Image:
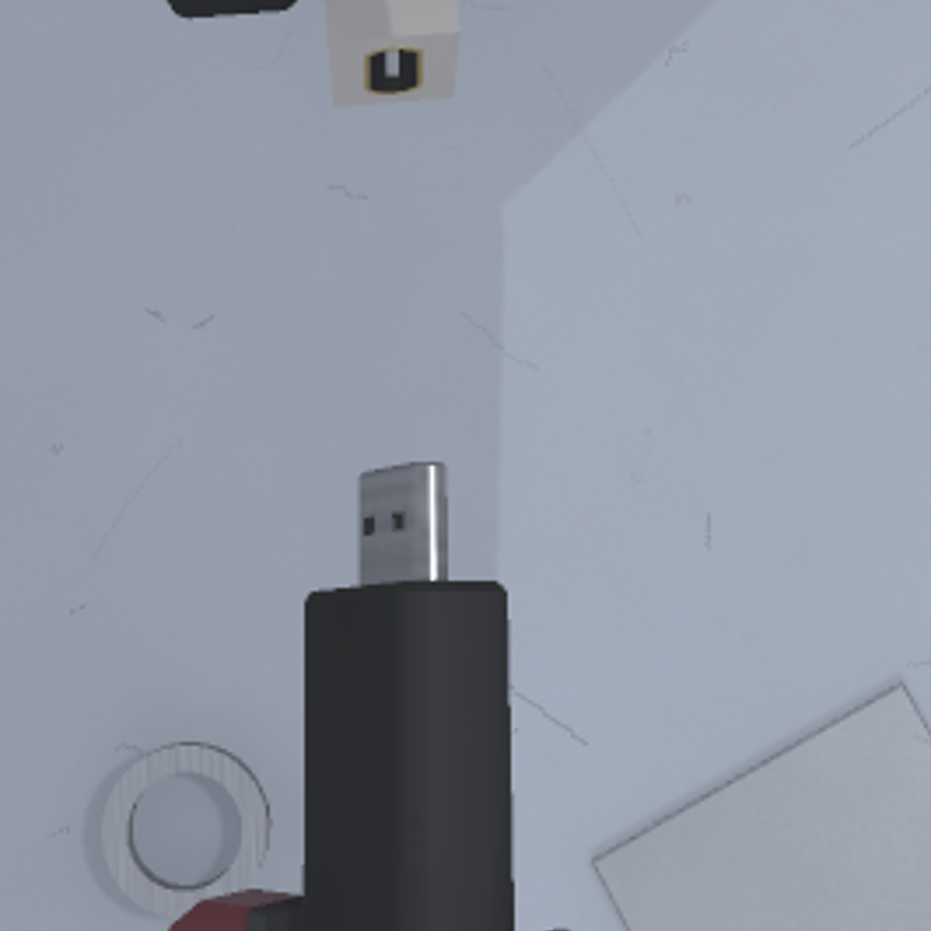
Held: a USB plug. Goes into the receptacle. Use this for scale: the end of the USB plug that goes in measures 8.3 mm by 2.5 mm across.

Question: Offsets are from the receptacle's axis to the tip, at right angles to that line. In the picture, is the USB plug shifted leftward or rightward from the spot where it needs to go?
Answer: It's shifted leftward.

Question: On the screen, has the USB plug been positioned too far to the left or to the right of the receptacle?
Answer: It has been positioned too far to the left.

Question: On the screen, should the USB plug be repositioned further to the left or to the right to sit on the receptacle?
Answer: It should be repositioned further to the right.

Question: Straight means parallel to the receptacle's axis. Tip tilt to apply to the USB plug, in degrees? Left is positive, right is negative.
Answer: +4°

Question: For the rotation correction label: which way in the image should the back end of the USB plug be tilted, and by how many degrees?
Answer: Right, 4°

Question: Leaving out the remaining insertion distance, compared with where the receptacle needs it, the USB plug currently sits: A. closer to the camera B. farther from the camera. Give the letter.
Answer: B
